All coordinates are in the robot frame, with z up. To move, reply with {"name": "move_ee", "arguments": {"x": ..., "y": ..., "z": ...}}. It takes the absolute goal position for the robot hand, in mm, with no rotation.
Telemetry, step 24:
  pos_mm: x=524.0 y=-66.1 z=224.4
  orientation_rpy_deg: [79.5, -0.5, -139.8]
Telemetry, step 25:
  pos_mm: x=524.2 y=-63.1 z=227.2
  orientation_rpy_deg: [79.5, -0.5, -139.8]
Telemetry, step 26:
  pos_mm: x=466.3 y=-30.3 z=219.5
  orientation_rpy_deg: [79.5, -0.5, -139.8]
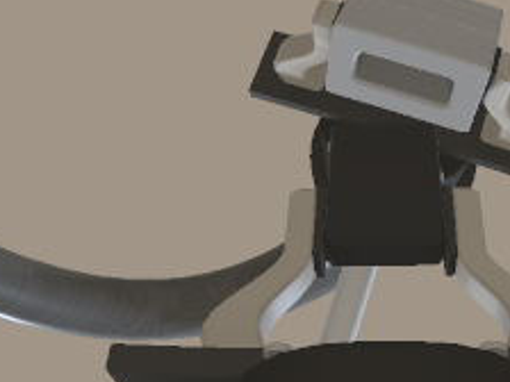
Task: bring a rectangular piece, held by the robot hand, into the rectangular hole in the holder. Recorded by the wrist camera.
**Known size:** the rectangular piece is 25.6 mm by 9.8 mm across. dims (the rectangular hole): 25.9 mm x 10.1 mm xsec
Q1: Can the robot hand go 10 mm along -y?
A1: {"name": "move_ee", "arguments": {"x": 466.3, "y": -40.3, "z": 219.5}}
